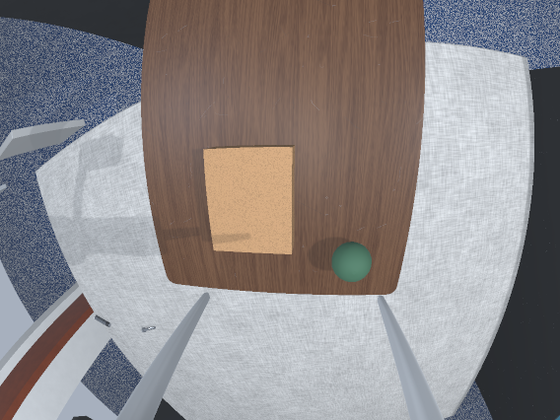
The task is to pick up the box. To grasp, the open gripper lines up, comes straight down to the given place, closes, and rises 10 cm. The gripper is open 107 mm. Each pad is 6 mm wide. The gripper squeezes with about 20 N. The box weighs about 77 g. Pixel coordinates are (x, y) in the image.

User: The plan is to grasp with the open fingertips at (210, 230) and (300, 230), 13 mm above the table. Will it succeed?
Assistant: Yes
